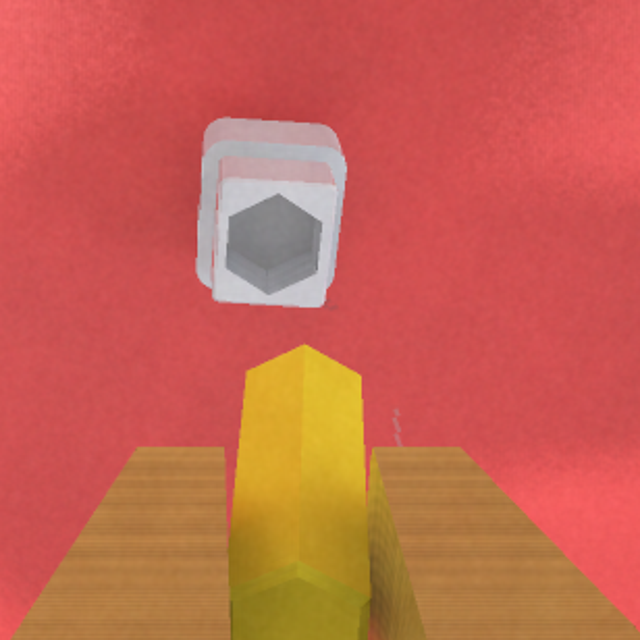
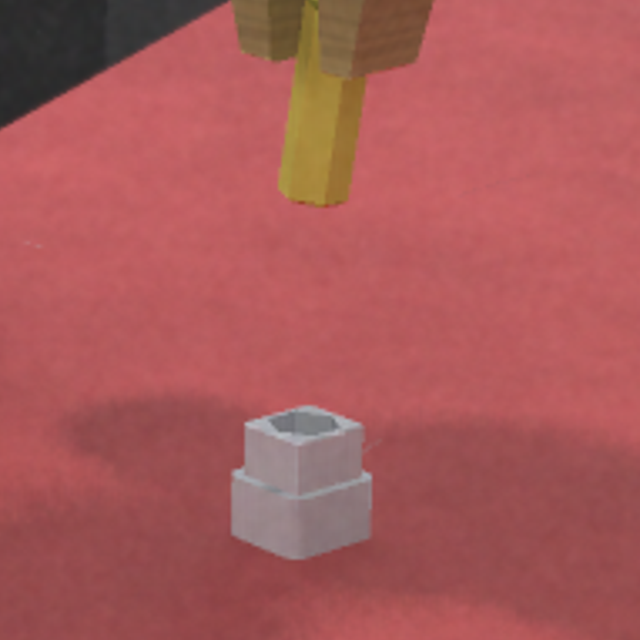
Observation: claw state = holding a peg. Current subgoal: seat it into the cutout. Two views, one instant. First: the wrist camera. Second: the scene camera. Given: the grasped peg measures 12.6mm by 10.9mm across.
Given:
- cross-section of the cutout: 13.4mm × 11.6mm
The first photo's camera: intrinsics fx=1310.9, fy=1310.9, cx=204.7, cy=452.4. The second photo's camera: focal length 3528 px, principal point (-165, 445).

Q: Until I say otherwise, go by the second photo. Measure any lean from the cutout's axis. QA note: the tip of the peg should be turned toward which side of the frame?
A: Right

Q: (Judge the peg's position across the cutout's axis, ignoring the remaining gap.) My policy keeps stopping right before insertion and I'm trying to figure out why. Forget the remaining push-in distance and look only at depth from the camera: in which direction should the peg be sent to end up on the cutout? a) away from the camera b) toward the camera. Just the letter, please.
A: b

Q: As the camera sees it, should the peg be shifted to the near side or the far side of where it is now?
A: the near side

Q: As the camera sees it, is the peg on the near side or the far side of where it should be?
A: the far side
